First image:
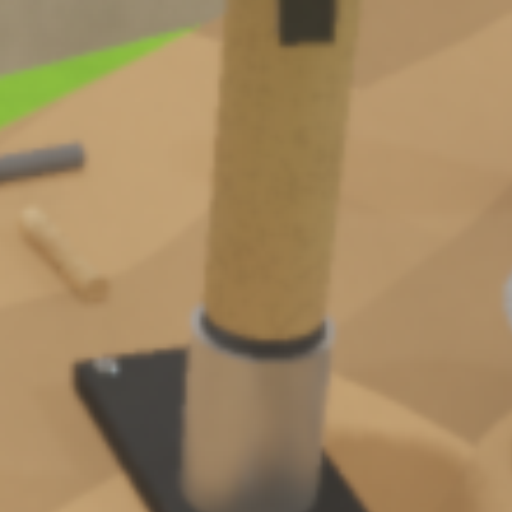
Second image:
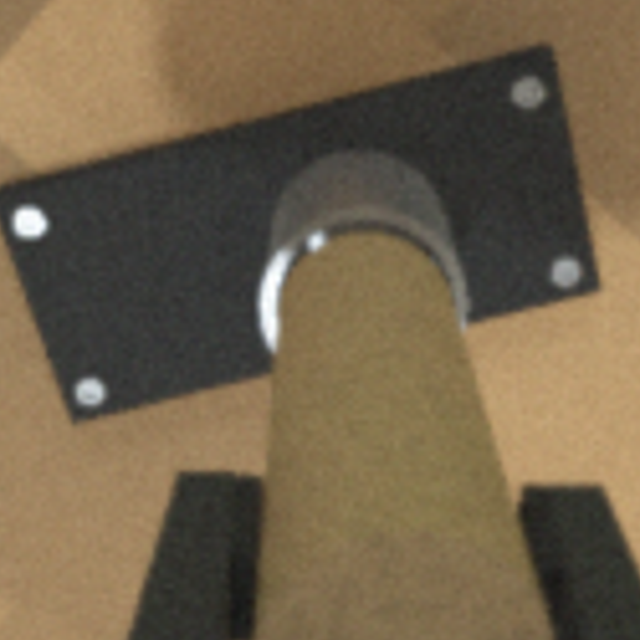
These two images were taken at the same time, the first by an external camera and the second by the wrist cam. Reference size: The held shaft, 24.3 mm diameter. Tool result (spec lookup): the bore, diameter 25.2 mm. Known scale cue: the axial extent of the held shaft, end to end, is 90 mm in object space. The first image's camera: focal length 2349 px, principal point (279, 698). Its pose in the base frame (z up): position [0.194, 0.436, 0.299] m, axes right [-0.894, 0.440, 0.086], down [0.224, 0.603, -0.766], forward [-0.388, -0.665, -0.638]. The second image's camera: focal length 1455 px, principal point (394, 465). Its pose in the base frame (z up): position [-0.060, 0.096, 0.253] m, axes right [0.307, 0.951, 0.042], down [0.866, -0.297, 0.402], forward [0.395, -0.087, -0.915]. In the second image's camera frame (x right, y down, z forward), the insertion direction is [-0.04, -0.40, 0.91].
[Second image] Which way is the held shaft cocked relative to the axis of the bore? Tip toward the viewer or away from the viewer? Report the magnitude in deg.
toward, 0.1 degrees
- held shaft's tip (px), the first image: (264, 306)
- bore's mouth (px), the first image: (263, 325)
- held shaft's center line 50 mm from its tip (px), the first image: (286, 69)
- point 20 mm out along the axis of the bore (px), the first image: (271, 235)
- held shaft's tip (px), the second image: (365, 319)
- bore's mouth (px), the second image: (365, 309)
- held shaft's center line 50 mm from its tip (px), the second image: (382, 466)
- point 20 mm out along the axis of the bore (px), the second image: (368, 357)
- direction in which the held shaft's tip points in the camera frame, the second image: [-0.05, -0.40, 0.91]
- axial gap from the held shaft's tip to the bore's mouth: 4 mm
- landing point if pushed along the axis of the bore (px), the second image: (364, 309)
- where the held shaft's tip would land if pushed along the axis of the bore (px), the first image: (262, 325)
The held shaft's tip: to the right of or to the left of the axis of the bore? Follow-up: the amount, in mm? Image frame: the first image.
0 mm
